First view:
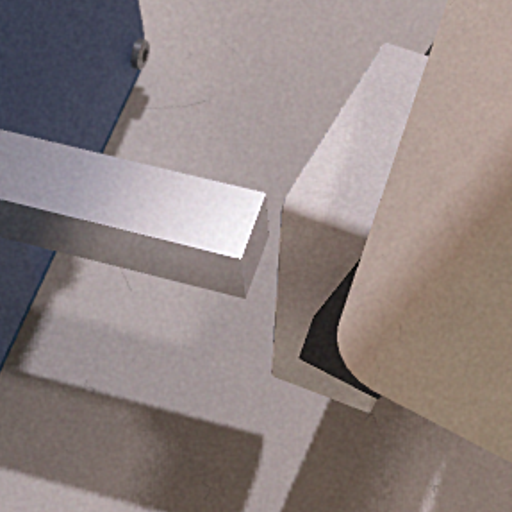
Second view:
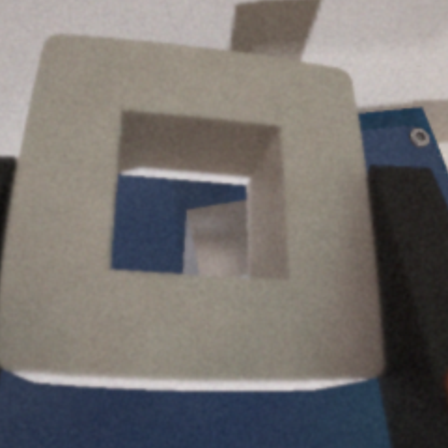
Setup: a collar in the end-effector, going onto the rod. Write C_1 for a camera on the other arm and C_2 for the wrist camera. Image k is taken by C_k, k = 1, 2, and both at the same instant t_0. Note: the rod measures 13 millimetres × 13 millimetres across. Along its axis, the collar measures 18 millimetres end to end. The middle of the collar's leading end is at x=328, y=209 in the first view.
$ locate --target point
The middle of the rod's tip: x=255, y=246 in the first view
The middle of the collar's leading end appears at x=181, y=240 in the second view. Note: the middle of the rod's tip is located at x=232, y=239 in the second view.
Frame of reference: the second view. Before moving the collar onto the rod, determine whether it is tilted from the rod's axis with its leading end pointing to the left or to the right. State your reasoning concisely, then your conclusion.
Leading end at x=181, y=240
10 mm back along its center line: x=191, y=215
If it were straight, that would be at x=182, y=216
The difference has a component of 8.8 px to the right
At about 7.8 px/mm, that's 8.8 / 7.8 = 1.1 mm
Its back end leans asin(1.1 / 10) = 6° that way, so its leading end points to the left
Final answer: left

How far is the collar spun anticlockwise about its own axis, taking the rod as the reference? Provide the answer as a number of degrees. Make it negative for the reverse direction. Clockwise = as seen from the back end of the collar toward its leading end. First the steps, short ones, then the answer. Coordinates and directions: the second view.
Across its leading end, its midline runs from x=34, y=230 to x=319, y=249
Matched to the rod, that would run from x=34, y=260 to x=314, y=222
So it's rolled about 12° clockwise
Final answer: -12

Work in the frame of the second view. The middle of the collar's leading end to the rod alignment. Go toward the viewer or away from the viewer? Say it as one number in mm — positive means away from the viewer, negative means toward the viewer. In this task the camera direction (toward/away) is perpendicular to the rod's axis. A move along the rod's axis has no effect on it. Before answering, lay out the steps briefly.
The second view: leading end at x=181, y=240, rod at x=232, y=239
The first view: leading end at x=328, y=209, rod at x=255, y=246
Let g be the gap along the axis, d the offset away from the second view's camera, and s the offset to the right in the second view
s ≈ -7.7 mm
In the second view it looks -2.6 mm out along the axis: 0.33 g + 0.93 d + 0.13 s = -2.6
In the first view it looks 10.3 mm out along the axis: 0.98 g + 0.13 d - 0.16 s = 10.3
Solving: g = 9.9 mm, d = -5.2 mm
Final answer: +5.2

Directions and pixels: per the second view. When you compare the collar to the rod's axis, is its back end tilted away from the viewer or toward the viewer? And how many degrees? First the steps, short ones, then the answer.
Leading end at x=181, y=240
10 mm back along its center line: x=191, y=215
If it were straight, that would be at x=182, y=216
The difference has a component of 2.8 px away from the viewer
At about 7.3 px/mm, that's 2.8 / 7.3 = 0.4 mm
Its back end leans asin(0.4 / 10) = 2° that way, so its leading end points toward the viewer
Final answer: away, 2°
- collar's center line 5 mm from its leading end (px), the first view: x=355, y=218
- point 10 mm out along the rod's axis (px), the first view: x=313, y=260
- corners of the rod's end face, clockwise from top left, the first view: x=265, y=193, x=269, y=235, x=245, y=299, x=240, y=258
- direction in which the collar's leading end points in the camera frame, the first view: [-0.93, -0.32, 0.20]
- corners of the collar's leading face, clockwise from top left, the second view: x=54, y=105, x=309, y=130, x=326, y=388, x=20, y=380
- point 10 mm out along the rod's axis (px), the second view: x=239, y=217
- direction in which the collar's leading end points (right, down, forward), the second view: [-0.21, 0.37, 0.90]
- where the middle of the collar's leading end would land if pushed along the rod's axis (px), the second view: x=180, y=259
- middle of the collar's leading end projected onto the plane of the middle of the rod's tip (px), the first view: x=271, y=195
